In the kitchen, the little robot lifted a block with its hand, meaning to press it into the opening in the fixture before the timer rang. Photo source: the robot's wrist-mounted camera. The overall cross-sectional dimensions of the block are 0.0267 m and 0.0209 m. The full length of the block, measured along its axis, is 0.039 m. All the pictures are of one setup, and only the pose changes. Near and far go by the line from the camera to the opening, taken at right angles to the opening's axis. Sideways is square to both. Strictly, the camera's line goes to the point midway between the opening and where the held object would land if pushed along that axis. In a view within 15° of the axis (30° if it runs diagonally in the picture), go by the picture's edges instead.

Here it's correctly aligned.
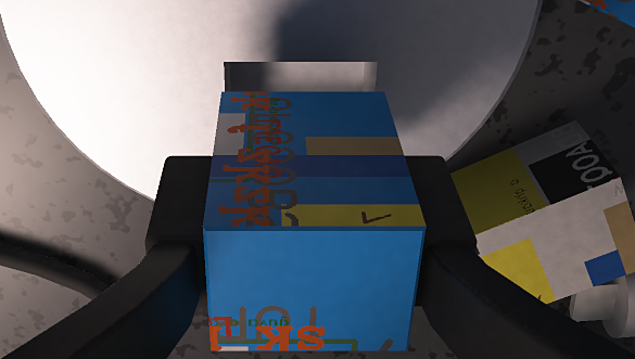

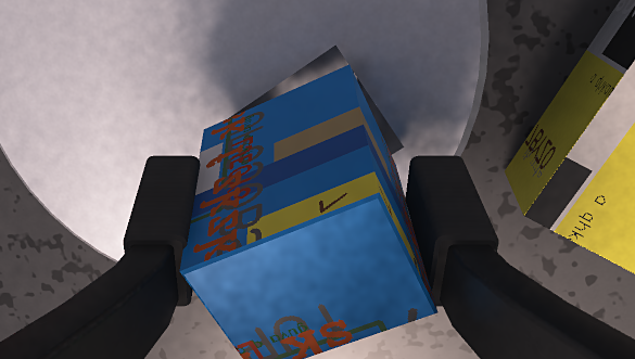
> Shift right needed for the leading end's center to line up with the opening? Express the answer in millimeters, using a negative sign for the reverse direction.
+0.2
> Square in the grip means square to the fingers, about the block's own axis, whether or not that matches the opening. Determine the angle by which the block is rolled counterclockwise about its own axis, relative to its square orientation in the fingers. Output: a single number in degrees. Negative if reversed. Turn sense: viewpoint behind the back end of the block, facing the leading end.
+26
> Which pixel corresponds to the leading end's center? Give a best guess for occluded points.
[301, 146]

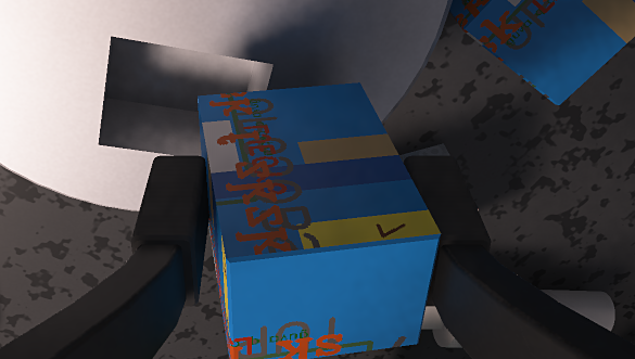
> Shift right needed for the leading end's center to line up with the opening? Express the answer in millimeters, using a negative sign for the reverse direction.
-15.7
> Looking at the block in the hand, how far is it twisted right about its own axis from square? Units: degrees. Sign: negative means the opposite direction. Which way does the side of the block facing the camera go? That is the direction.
0
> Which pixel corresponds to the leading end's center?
[278, 141]

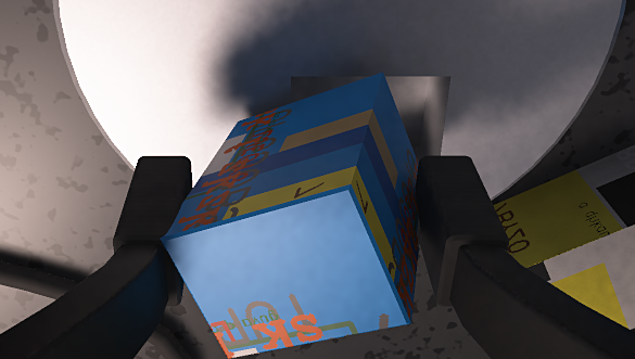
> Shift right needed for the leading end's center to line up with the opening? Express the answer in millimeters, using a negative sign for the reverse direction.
+6.7
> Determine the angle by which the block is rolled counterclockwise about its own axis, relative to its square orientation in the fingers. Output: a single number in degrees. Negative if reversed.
+25
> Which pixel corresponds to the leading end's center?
[331, 150]

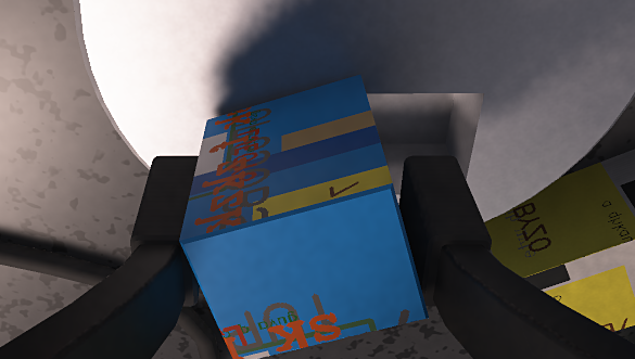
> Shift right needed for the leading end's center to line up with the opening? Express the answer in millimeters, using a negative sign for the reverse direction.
+16.5
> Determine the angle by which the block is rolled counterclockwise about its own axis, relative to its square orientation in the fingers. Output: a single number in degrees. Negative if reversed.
+18
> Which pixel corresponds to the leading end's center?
[300, 150]

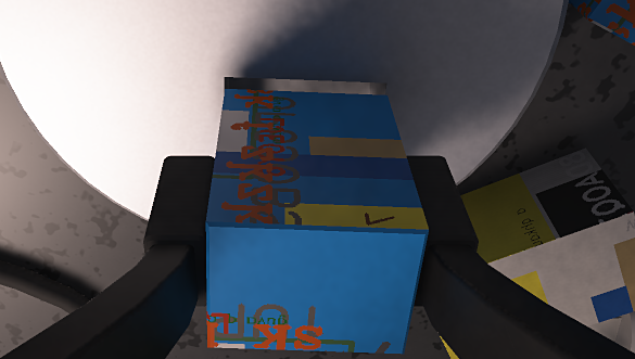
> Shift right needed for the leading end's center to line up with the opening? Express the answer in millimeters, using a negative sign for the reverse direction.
0.0
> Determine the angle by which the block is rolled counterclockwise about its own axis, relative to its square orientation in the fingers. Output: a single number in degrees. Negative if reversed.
-2
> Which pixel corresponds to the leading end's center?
[302, 146]
